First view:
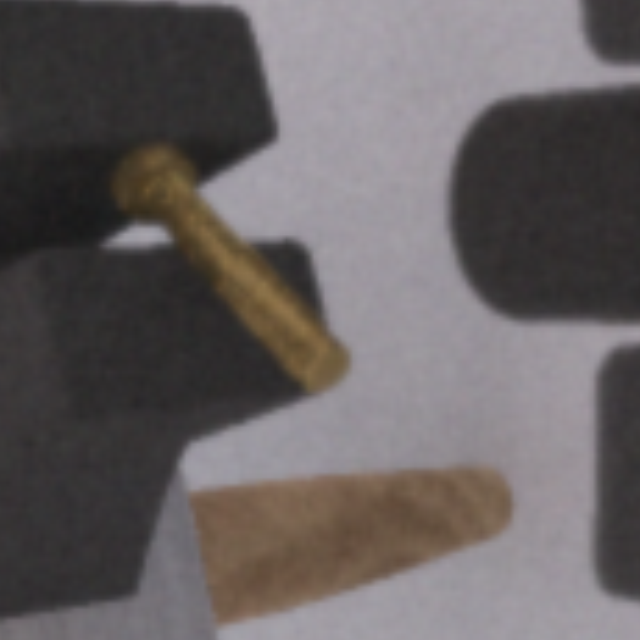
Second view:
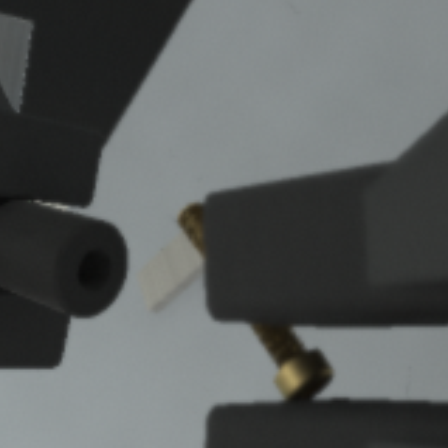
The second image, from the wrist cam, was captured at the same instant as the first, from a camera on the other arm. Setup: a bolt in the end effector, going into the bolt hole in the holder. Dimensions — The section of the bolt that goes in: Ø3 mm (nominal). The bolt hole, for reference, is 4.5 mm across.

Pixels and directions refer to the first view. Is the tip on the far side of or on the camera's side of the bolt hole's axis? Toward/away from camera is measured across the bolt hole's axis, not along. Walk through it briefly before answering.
The first view: tip at [329, 371], bolt hole at [519, 208]
The second view: tip at [189, 213], bolt hole at [94, 270]
Let g be the gap along the axis, d the offset away from the first view's camera, and s the offset downward in the first view
s ≈ 8.1 mm
In the first view it looks 9.9 mm out along the axis: 0.74 g - 0.67 d + 0.05 s = 9.9
In the second view it looks 6.6 mm out along the axis: 0.7 g + 0.69 d - 0.17 s = 6.6
Solving: g = 12.1 mm, d = -0.8 mm
Answer: Camera's side

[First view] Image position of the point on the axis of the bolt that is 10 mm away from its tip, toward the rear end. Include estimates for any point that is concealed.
[229, 263]

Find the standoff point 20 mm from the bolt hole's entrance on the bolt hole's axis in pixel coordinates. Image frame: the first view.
[247, 218]

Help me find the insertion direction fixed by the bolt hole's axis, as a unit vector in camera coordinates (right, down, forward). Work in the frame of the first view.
[0.45, -0.02, -0.89]

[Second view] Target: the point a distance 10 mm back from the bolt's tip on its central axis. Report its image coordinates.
[250, 297]

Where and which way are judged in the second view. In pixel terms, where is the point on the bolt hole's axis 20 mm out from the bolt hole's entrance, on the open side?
[247, 325]

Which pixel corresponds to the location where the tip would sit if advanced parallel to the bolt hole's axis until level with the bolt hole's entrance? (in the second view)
[99, 191]

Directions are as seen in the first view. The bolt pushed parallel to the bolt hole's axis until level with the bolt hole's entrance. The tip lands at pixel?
[504, 384]

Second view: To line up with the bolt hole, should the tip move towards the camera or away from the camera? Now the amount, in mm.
Away, 2.2 mm

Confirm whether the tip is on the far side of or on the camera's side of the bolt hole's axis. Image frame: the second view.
Camera's side

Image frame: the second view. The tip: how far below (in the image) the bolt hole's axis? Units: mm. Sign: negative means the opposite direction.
-7.8

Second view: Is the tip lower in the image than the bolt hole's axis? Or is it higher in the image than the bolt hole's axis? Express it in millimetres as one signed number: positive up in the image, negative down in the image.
+7.8
